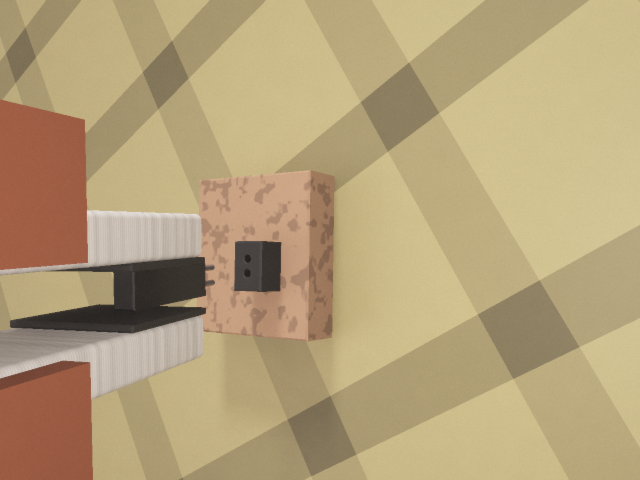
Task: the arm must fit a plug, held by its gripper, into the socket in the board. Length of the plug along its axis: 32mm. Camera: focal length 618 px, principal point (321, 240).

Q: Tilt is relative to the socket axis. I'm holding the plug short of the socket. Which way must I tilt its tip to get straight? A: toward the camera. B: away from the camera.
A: A

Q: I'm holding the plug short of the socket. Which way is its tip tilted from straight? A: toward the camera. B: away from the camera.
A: B

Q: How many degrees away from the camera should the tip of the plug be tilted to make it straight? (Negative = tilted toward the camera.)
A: -15°

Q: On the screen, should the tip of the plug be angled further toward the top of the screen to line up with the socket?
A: No

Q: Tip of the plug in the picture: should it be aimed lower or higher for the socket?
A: lower

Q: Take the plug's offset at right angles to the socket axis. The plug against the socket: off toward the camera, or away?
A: away

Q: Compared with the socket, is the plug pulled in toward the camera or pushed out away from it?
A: Pushed out

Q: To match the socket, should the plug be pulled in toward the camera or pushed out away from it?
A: Pulled in

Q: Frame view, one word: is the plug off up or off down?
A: down

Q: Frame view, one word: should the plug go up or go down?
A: up
